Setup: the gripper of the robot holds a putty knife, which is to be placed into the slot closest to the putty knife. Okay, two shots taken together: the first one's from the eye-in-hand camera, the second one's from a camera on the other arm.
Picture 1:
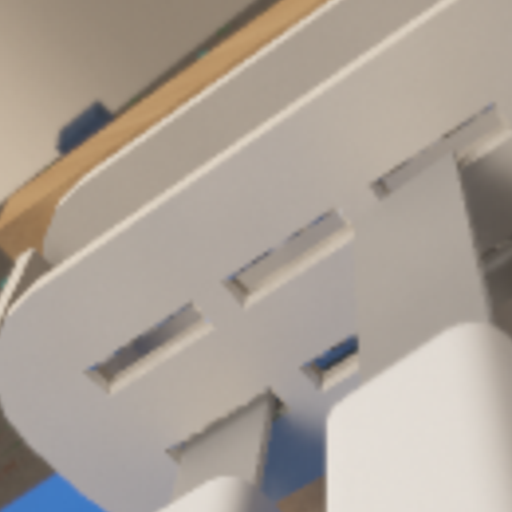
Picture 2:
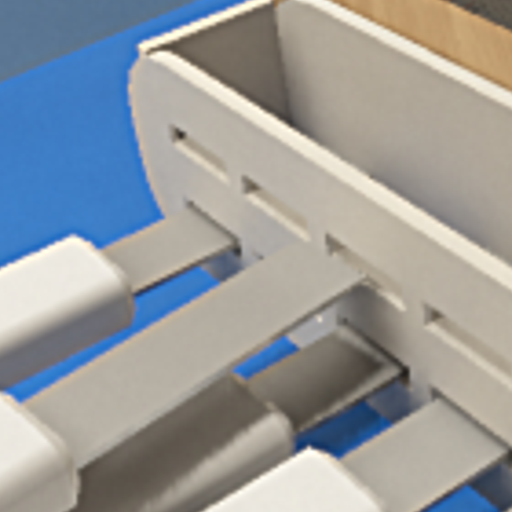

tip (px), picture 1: (404, 187)
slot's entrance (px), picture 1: (441, 159)
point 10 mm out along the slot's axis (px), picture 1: (440, 195)
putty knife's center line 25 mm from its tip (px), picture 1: (415, 273)
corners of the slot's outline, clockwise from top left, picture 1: (377, 186), (492, 111), (507, 131), (392, 205)
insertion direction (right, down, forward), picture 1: [-0.02, -0.59, 0.80]
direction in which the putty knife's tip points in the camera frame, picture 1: [-0.10, -0.54, 0.83]
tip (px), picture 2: (333, 258)
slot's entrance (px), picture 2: (363, 270)
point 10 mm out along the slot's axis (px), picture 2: (311, 298)
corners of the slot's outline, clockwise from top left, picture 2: (328, 238), (398, 287), (399, 304), (330, 254)
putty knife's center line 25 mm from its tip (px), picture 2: (207, 337)
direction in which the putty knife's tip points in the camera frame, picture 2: [0.70, -0.45, 0.55]
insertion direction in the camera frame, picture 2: [0.77, -0.42, 0.48]
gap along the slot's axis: 1.7 mm
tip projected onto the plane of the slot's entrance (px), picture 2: (341, 254)
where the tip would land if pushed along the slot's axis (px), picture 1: (405, 180)

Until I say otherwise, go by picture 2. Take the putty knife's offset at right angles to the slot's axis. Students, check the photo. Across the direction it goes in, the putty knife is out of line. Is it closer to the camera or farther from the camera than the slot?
Farther

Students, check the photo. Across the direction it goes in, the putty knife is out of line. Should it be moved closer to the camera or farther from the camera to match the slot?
Closer

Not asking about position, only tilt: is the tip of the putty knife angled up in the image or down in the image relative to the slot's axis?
up

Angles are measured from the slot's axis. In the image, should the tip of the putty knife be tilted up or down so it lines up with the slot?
down

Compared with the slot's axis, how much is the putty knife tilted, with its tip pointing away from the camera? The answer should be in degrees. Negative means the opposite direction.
4

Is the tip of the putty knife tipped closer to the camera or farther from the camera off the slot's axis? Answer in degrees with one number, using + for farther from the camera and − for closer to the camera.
4
